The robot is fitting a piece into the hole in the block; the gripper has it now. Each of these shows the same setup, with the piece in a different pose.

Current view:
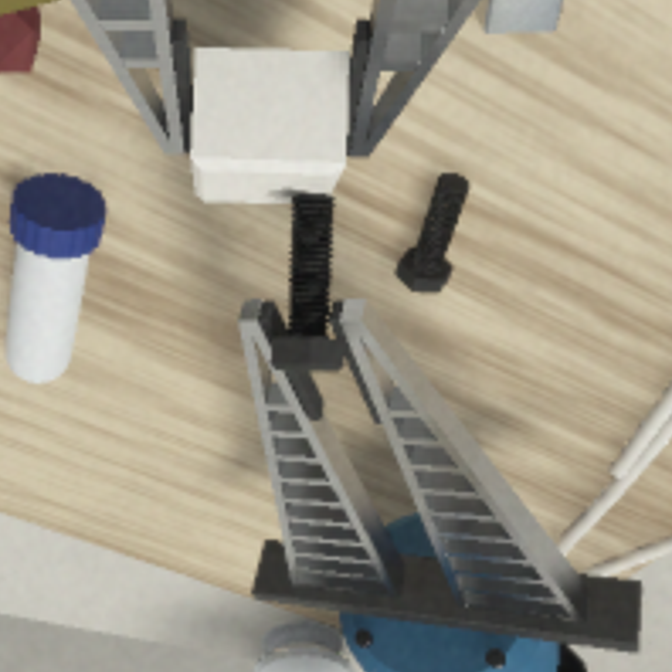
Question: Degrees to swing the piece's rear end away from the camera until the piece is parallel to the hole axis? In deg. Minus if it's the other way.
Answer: 0
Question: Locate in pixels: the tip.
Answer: (313, 197)

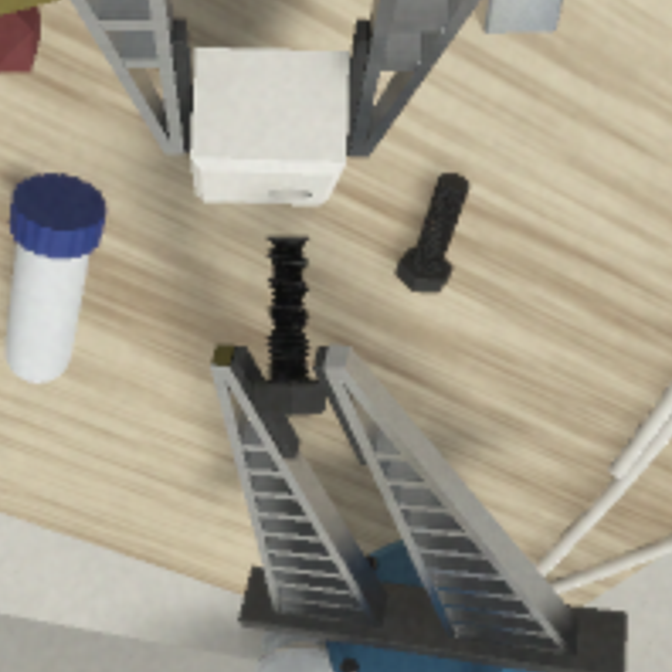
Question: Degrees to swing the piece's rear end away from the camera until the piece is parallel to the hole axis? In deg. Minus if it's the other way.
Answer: -8
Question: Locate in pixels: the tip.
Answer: (287, 236)

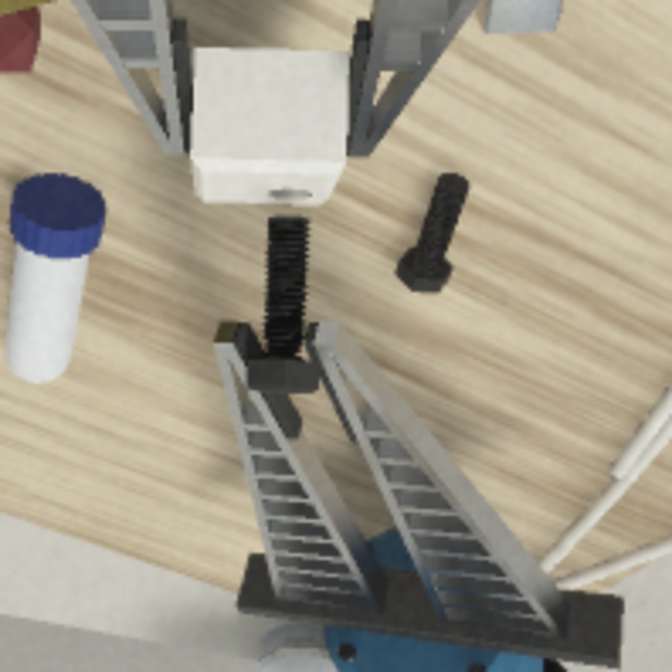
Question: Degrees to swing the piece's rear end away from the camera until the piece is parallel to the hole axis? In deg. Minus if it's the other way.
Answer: 0
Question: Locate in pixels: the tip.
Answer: (288, 219)

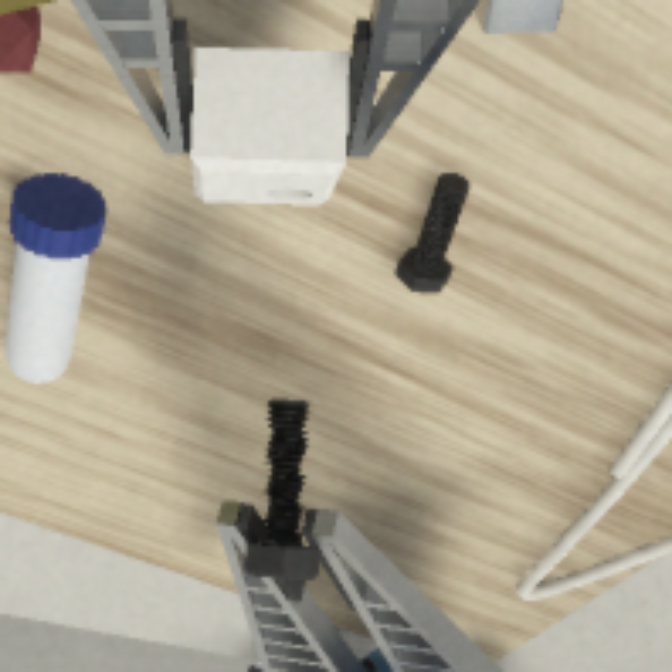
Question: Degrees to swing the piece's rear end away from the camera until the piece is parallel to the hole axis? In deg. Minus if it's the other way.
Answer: +4
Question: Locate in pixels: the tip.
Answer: (289, 401)

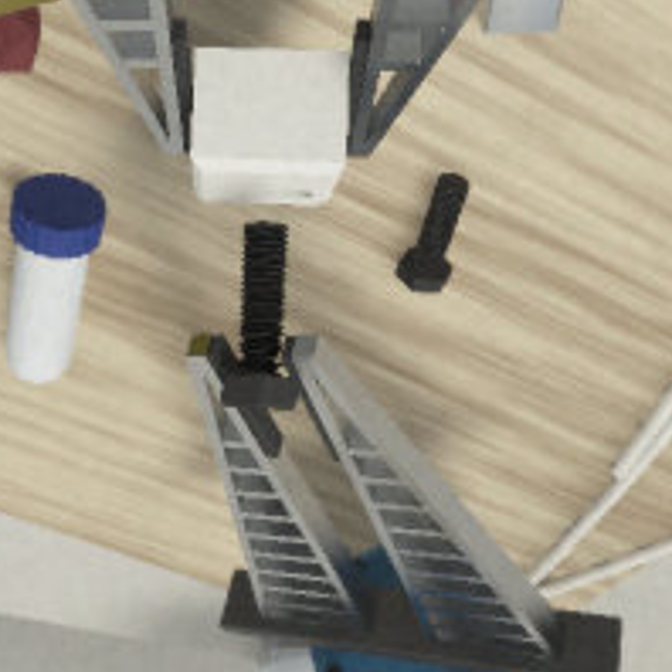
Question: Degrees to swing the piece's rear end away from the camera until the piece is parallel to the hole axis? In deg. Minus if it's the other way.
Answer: 0
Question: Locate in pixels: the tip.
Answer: (266, 225)

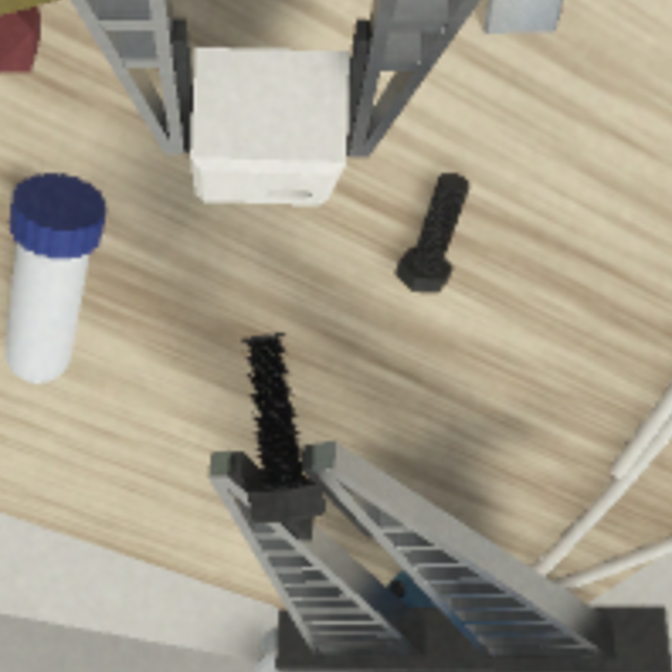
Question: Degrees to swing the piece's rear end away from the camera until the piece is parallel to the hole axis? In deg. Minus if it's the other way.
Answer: -3
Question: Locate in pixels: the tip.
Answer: (263, 335)

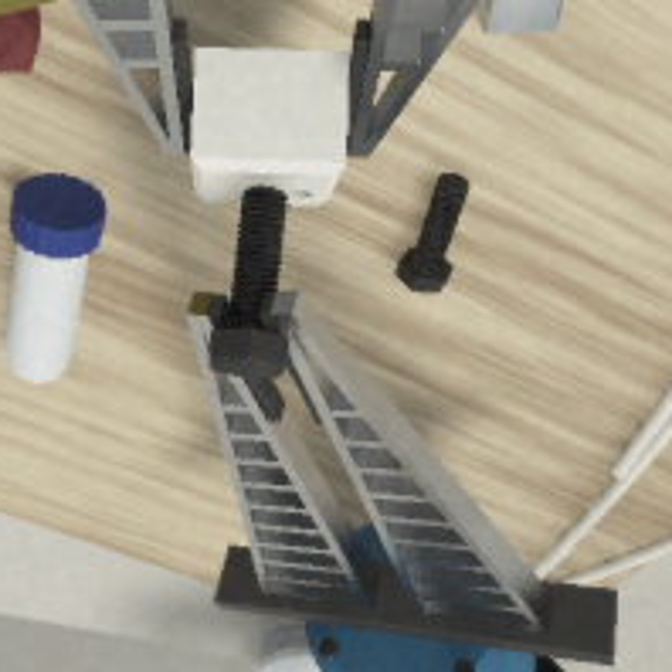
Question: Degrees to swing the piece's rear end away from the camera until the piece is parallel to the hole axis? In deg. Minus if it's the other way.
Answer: +10
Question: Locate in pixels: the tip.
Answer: (265, 194)

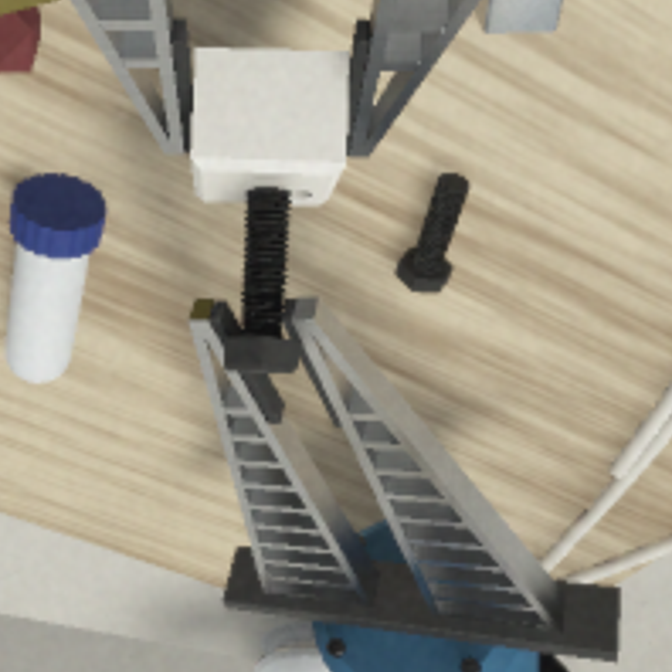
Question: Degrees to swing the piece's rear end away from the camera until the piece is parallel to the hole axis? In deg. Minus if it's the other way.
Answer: 0
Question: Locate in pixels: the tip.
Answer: (269, 191)
